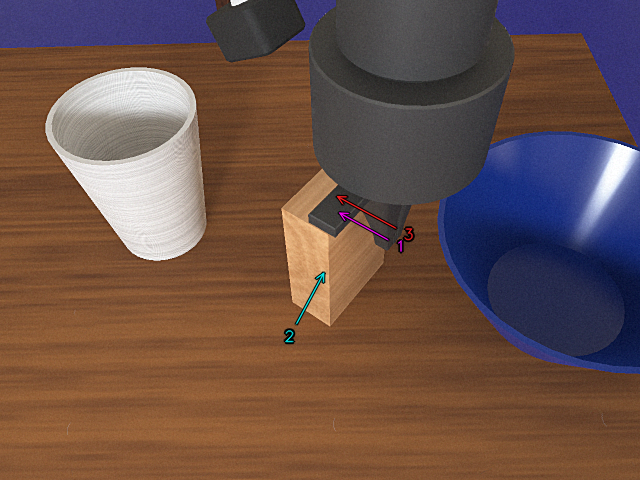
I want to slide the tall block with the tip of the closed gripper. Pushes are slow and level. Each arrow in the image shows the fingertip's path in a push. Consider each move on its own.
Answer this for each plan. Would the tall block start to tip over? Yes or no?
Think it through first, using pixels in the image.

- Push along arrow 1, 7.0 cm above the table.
Center of mass: [339, 239]
Path: [387, 239] to [339, 213]
The push is 7.0 cm up, and the edge of the base is 1.6 cm past the center of mass.
Tipping takes table friction over about 0.2, and most tables have more.
Answer: Yes

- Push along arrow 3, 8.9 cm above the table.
Center of mass: [339, 239]
Path: [395, 228] to [337, 196]
The push is 8.9 cm up, and the edge of the base is 1.6 cm past the center of mass.
Tipping takes table friction over about 0.2, and most tables have more.
Answer: Yes
